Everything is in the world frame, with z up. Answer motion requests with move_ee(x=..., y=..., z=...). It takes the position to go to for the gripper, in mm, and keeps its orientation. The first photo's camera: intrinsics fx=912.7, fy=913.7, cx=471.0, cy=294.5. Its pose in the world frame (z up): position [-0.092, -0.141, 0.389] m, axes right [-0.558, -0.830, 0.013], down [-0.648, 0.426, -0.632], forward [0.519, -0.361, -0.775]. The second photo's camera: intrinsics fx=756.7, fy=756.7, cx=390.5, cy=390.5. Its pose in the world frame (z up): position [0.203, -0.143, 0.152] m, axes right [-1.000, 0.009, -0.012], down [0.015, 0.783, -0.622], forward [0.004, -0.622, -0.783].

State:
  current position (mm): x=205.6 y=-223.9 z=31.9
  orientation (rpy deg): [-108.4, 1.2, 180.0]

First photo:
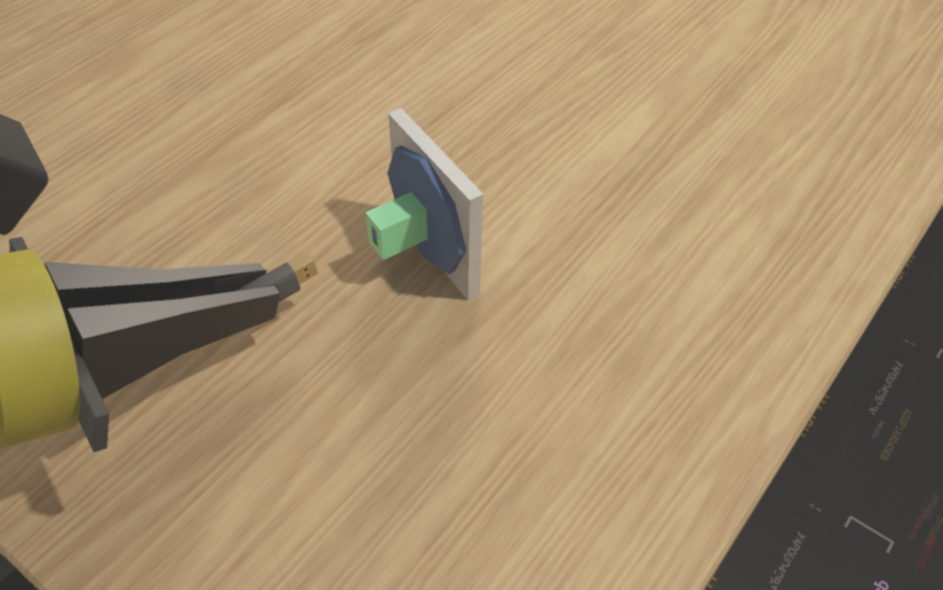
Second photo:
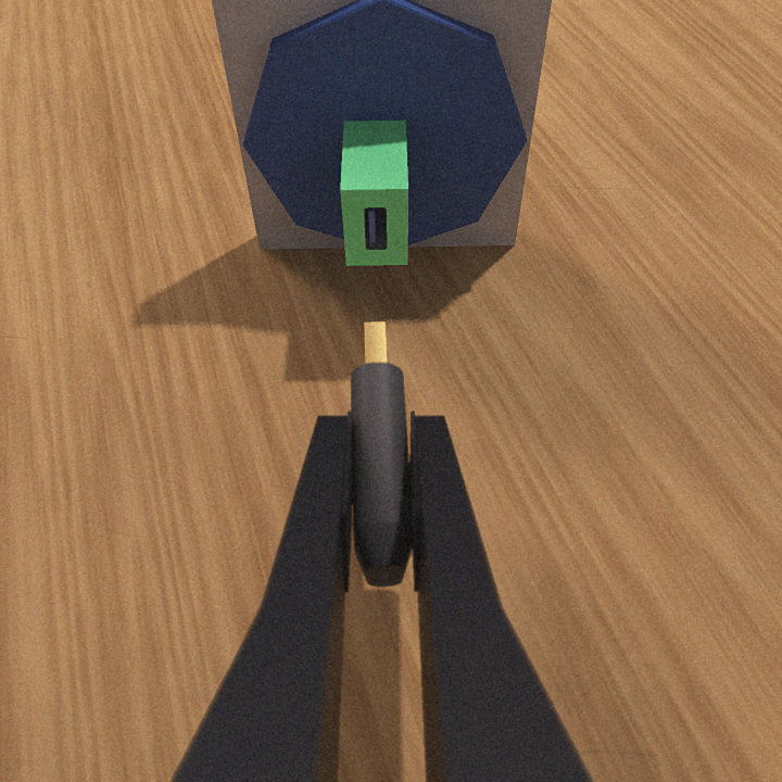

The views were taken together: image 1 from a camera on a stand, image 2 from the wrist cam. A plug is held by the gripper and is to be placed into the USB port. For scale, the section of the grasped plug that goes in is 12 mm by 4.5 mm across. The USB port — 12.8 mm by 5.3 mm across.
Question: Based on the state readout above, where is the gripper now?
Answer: x=205.6 y=-223.9 z=31.9

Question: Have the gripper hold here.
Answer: move_ee(x=205.6, y=-223.9, z=31.9)

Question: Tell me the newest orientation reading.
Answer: [-108.4, 1.2, 180.0]

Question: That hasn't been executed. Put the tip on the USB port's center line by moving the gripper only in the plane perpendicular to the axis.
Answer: move_ee(x=205.6, y=-223.9, z=31.6)
